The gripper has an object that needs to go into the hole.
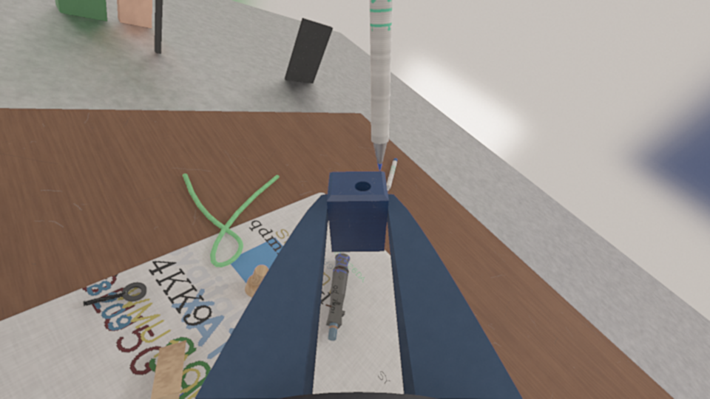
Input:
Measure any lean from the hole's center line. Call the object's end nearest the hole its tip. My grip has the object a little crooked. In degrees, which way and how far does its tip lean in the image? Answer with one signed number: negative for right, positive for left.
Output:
-2°
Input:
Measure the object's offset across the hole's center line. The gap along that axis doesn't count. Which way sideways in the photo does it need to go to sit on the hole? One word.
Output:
left
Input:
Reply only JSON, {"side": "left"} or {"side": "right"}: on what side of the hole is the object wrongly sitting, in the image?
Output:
{"side": "right"}
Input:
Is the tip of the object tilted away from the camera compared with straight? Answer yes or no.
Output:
no
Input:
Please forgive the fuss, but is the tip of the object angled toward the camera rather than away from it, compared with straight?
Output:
Yes
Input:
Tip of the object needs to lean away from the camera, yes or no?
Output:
Yes
